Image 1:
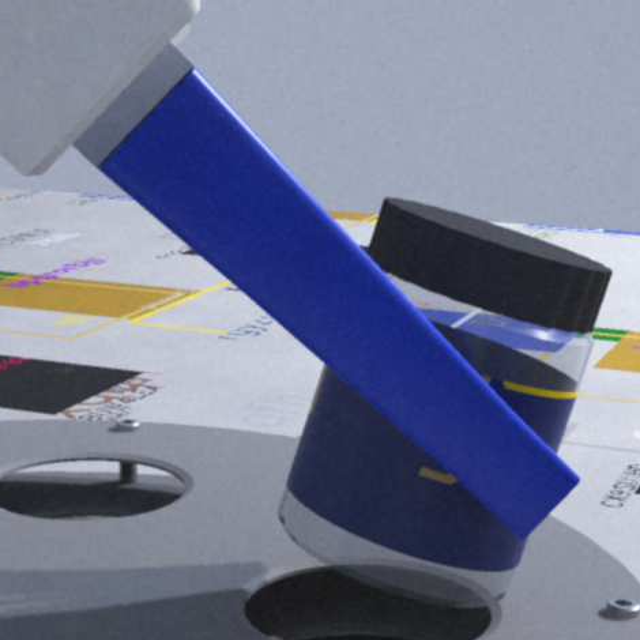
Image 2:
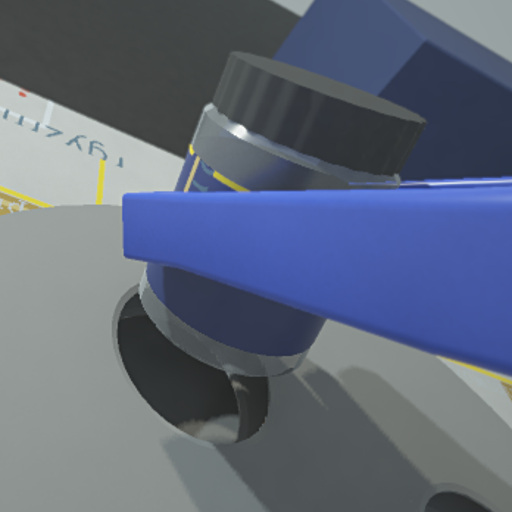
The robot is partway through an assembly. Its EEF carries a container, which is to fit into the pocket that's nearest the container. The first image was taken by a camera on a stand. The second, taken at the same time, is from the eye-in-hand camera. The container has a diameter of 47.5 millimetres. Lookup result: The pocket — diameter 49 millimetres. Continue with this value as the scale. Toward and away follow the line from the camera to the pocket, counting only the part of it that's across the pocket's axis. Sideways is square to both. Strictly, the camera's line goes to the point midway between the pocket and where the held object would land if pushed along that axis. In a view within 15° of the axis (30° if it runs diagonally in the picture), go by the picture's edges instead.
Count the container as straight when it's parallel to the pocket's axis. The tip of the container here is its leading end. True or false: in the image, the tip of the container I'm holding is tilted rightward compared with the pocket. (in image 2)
True
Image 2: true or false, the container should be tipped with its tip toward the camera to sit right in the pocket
false
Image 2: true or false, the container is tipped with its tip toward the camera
true
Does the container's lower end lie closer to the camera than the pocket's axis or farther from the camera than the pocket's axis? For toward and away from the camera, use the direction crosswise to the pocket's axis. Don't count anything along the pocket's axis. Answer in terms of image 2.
Farther
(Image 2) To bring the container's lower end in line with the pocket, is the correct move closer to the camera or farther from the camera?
Closer
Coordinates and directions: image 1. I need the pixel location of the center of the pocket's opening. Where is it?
(366, 604)
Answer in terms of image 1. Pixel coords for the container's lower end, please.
(389, 557)
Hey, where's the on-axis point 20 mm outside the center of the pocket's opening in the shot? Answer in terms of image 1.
(368, 508)
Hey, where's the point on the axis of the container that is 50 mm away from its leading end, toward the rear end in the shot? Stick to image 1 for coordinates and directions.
(469, 317)
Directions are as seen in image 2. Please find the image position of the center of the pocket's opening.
(197, 354)
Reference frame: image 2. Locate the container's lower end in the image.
(219, 319)
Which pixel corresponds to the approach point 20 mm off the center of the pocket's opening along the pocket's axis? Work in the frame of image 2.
(238, 312)
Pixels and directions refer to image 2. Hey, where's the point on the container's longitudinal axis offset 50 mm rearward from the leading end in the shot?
(294, 152)
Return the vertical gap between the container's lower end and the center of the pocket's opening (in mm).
10.9 mm
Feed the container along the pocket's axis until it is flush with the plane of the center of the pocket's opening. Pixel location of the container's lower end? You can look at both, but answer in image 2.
(198, 341)
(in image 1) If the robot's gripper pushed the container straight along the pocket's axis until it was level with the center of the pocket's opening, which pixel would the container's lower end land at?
(388, 610)
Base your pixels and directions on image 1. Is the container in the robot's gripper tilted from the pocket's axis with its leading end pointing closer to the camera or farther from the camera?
Closer
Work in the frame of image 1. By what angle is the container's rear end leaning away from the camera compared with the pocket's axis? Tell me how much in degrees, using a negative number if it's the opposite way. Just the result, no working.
4
